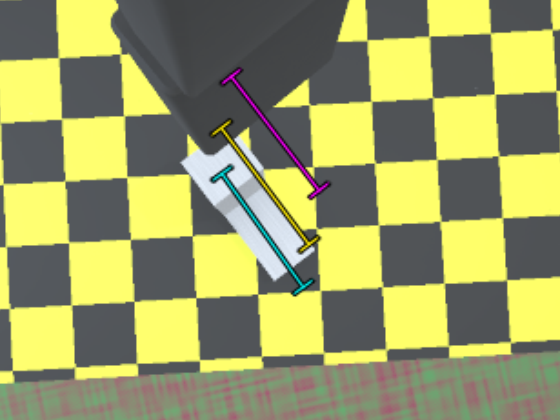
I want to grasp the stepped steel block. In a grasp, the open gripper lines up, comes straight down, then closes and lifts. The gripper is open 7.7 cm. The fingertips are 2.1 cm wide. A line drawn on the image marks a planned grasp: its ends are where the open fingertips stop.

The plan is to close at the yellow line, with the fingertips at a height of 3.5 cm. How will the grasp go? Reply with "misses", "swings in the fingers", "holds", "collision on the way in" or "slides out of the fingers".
holds
